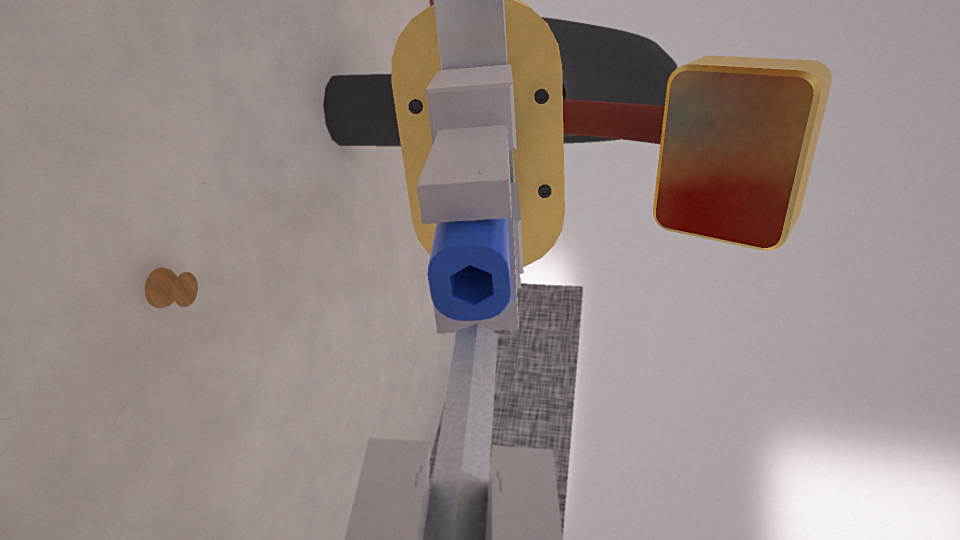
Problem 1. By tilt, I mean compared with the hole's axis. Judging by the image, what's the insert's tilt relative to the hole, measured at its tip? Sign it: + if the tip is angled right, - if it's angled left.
2°
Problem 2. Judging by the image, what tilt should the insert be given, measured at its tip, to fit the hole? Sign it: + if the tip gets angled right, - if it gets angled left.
-2°
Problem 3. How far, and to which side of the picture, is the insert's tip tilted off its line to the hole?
2° to the right
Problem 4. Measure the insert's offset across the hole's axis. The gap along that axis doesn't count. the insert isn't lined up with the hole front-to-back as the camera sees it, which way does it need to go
forward, toward the camera
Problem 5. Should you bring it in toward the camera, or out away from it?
In toward the camera
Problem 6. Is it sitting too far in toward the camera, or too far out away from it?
Too far out away from it
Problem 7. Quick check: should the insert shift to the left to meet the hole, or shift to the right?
It should shift to the left.
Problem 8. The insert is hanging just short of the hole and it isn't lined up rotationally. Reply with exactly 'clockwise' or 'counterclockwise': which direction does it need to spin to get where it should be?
counterclockwise
